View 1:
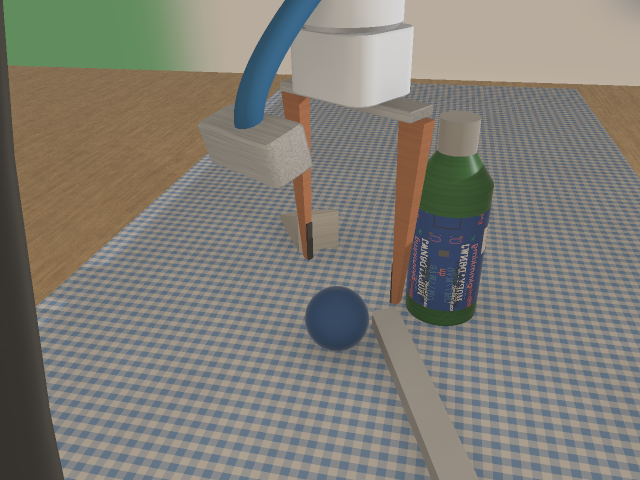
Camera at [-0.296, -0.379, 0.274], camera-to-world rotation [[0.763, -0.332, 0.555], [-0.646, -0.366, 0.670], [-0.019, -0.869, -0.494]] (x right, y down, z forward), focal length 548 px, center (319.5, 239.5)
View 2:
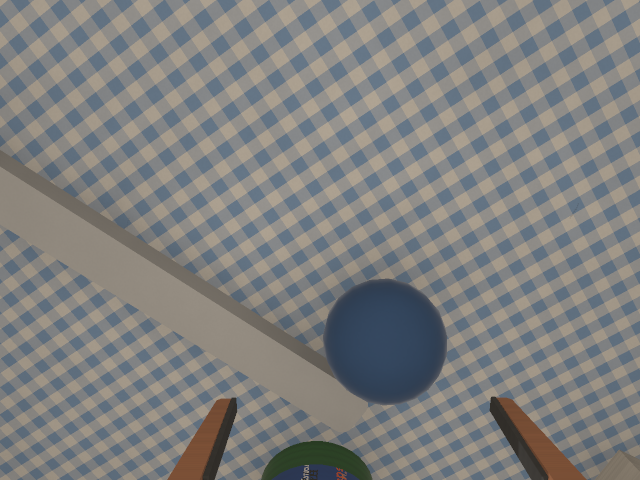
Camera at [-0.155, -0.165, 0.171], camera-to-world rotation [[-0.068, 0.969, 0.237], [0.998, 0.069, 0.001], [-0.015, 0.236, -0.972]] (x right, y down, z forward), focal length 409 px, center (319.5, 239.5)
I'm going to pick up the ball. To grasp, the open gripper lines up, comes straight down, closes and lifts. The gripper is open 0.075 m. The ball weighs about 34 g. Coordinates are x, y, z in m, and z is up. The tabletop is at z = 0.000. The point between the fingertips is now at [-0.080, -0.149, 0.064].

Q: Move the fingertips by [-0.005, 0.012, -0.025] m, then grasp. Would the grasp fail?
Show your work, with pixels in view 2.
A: Open fingertips: [287, 349] and [499, 347]
Their height above the table: 0.039 m
Way in: clear.
The fingers overlap it by 0.009 m from their tips.
They meet a corner or a slope.
That's too steep for friction to hold.
Answer: Yes
